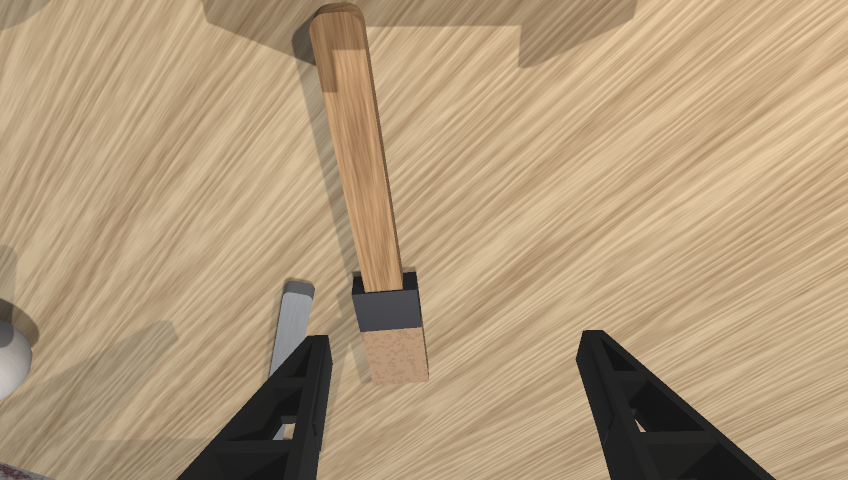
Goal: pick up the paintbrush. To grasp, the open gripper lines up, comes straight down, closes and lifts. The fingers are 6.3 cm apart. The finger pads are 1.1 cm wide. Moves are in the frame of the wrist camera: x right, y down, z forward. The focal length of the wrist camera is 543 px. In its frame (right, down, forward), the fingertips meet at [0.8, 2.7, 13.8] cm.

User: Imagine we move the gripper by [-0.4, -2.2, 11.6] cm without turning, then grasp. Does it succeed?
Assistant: No.

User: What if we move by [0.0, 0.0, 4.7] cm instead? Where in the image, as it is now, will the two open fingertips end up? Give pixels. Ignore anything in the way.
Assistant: [354, 321] and [539, 318]
